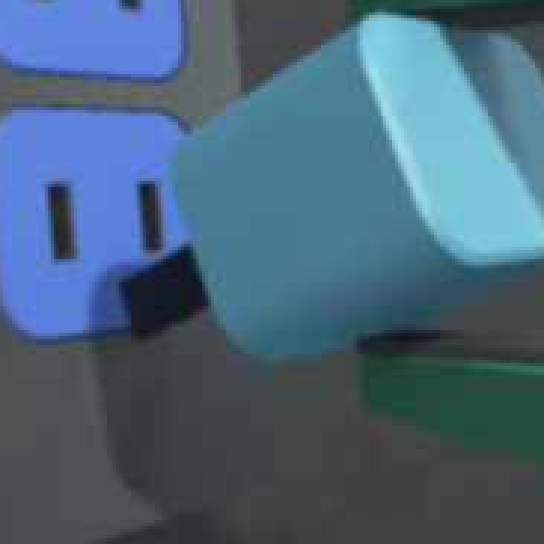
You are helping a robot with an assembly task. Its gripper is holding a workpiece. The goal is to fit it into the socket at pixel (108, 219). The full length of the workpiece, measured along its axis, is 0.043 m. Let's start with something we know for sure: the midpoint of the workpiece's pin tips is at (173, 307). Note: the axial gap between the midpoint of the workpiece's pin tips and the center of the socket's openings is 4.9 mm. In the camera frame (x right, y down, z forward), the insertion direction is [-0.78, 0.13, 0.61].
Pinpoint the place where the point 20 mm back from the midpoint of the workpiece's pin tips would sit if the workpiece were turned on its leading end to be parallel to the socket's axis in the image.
(320, 294)

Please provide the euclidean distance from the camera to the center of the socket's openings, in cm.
13.5 cm

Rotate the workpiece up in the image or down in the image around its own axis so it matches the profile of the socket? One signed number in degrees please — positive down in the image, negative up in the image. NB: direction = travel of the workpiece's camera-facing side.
0.0

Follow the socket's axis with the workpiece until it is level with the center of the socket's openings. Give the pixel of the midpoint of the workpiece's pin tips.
(141, 310)

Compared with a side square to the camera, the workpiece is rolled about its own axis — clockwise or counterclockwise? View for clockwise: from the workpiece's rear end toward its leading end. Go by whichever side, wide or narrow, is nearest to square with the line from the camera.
clockwise

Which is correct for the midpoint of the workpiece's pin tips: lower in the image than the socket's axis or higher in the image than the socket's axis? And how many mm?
10.1 mm lower

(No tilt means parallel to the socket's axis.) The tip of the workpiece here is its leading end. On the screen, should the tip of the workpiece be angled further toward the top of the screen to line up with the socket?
Yes

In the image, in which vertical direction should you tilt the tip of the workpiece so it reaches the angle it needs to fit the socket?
Up

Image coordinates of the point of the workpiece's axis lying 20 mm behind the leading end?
(307, 234)

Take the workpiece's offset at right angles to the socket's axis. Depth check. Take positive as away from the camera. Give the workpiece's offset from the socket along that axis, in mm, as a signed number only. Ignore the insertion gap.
+3.3

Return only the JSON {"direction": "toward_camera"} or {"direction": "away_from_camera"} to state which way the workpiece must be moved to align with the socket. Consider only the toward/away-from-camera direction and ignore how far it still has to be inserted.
{"direction": "toward_camera"}

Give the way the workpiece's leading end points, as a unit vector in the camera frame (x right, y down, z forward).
[-0.72, 0.42, 0.56]
